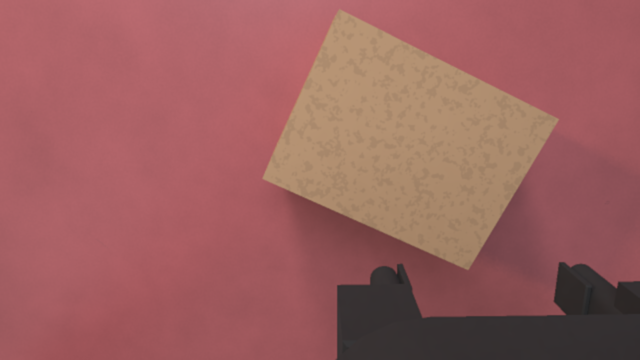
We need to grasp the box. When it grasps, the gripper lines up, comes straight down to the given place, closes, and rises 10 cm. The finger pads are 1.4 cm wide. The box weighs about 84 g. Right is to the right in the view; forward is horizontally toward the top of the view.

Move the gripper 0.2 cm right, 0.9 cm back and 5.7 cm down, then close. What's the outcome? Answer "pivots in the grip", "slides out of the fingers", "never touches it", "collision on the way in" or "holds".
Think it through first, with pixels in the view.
Open fingertips: (383, 238) and (493, 236)
Their height above the table: 3.8 cm
Way in: clear.
The fingers overlap it by 1.8 cm from their tips.
They meet a corner or a slope.
That's too steep for friction to hold.
Answer: slides out of the fingers
